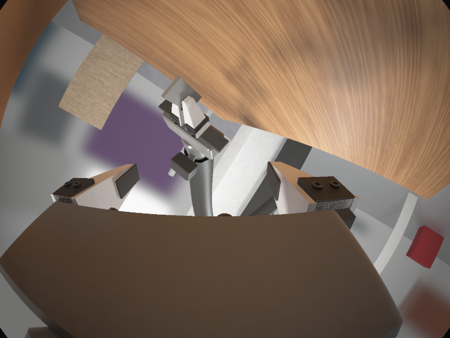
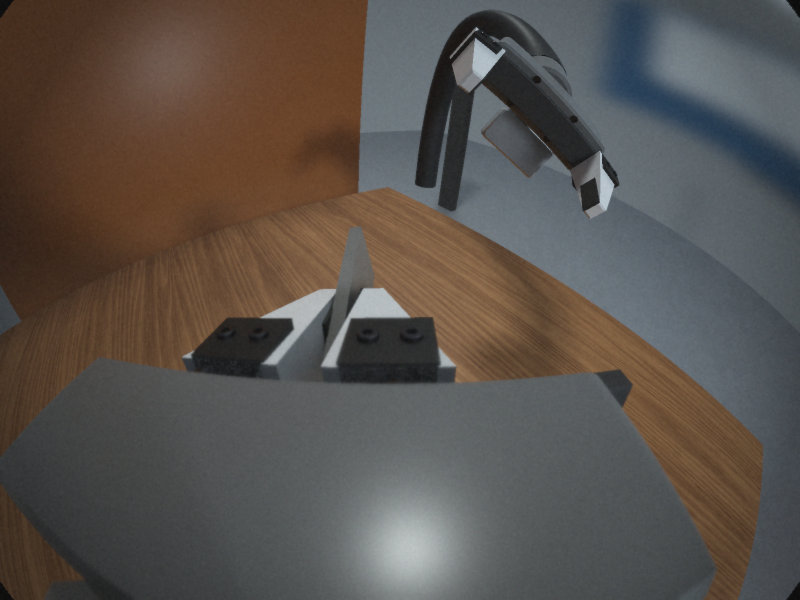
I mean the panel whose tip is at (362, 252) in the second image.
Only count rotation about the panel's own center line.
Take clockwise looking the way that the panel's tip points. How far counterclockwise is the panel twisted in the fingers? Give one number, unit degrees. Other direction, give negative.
+7
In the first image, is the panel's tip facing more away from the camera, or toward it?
toward
